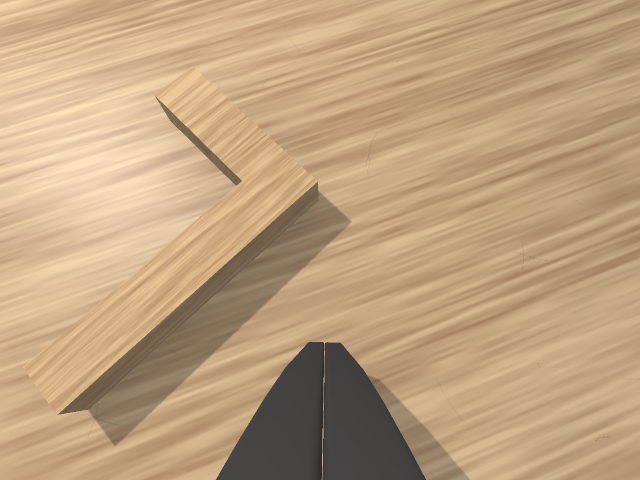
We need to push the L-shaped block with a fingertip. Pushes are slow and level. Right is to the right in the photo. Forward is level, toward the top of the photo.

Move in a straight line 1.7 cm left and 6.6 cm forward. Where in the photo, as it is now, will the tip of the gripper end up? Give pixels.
(279, 180)

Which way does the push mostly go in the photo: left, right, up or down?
up

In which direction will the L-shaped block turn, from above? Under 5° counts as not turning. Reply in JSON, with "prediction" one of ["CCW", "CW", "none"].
{"prediction": "CCW"}

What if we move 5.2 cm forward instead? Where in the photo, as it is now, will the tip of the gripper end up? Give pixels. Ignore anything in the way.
(323, 214)

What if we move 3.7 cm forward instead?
(324, 252)

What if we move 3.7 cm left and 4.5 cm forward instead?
(223, 231)
